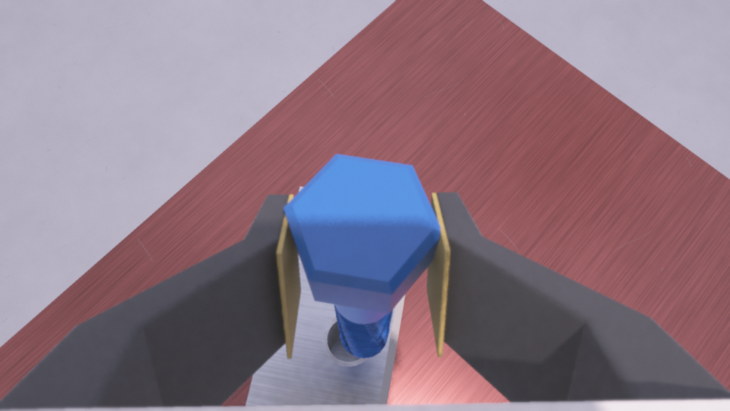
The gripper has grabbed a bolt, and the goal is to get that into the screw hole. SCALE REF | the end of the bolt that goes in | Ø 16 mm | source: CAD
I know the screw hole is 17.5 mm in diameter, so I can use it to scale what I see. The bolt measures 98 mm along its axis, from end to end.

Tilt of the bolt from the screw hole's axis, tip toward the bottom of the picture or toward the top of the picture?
down

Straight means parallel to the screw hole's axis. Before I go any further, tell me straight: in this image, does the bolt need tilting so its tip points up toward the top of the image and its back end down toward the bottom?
Yes

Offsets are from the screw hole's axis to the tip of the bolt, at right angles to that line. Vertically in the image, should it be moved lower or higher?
Higher

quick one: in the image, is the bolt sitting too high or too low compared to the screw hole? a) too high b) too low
b

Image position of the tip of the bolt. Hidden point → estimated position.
(364, 334)

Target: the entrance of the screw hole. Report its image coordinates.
(348, 338)

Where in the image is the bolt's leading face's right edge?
(386, 334)

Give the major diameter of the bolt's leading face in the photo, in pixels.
44

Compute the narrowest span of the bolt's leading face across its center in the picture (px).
44

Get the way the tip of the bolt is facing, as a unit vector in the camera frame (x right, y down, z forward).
[0.00, 0.41, 0.91]

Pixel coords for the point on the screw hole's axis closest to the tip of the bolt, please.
(349, 321)

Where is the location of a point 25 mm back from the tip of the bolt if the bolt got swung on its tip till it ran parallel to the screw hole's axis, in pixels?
(367, 322)

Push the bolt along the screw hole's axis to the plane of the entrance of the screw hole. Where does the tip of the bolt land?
(360, 350)
